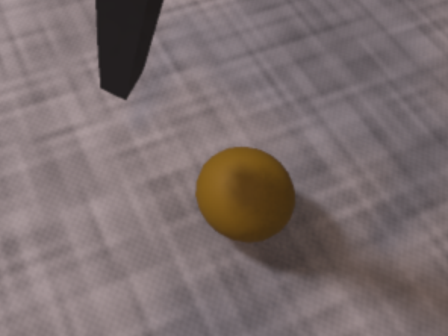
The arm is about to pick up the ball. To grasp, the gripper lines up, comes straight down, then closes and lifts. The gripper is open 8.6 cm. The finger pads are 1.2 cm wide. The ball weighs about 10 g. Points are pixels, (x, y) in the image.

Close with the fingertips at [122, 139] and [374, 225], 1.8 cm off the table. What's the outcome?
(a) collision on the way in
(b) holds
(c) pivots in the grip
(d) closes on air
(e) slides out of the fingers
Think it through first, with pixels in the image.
Way in: clear.
The fingers overlap it by 1.4 cm from their tips.
Width at the pads: 3.0 cm
Once gripped, the pads press on it about 10° from head-on.
Weight: about 10 g
Center of mass: [243, 193], 0.3 cm horizontally from the middle of where it's gripped
The pads can hold that.
Answer: b
